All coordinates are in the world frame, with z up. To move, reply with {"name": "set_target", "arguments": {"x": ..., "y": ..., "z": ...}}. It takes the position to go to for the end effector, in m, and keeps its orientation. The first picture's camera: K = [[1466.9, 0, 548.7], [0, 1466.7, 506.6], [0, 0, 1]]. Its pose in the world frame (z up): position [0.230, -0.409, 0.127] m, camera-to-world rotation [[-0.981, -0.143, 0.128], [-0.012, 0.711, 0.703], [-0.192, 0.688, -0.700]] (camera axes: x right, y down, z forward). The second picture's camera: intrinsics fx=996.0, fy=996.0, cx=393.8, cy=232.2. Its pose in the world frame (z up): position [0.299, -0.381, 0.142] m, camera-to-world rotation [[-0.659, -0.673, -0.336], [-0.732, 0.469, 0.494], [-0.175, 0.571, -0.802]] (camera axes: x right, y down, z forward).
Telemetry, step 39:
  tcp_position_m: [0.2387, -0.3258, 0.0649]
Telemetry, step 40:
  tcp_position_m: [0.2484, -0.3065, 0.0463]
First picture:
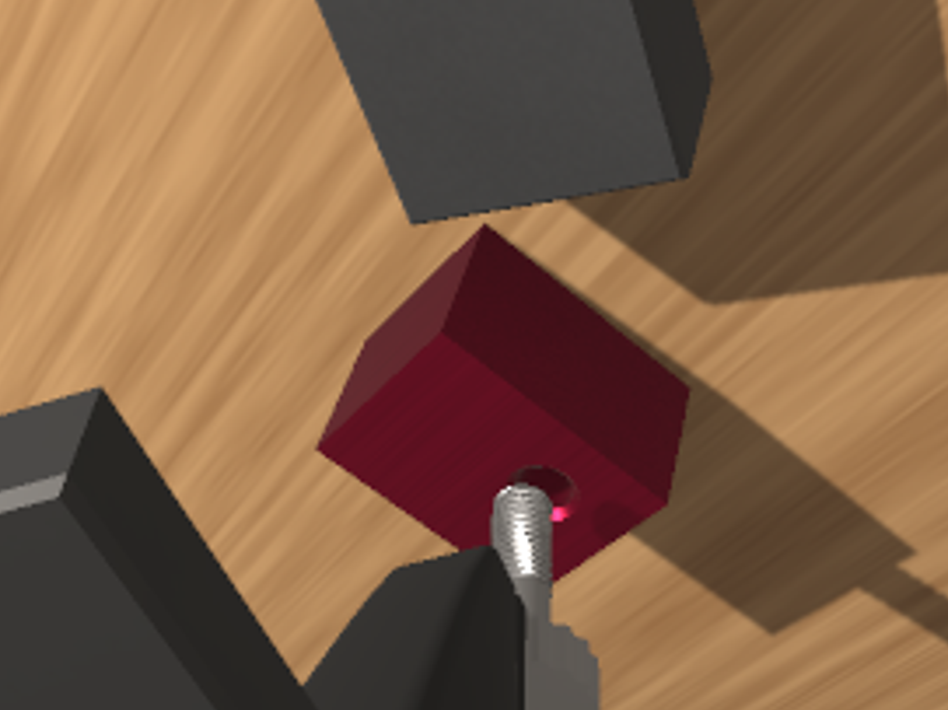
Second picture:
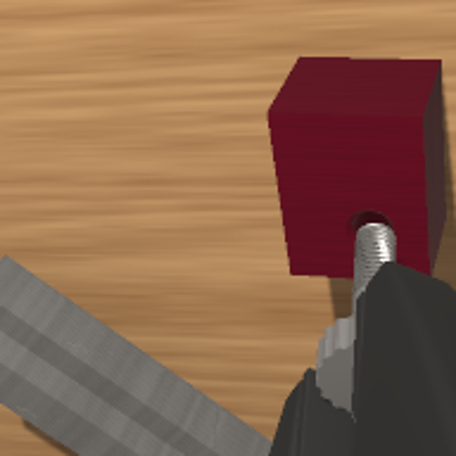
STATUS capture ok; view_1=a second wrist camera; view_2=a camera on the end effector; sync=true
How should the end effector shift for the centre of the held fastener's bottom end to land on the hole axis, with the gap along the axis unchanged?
{"name": "set_target", "arguments": {"x": 0.2474, "y": -0.3031, "z": 0.0463}}
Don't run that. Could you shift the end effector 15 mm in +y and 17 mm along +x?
{"name": "set_target", "arguments": {"x": 0.2654, "y": -0.2915, "z": 0.0463}}
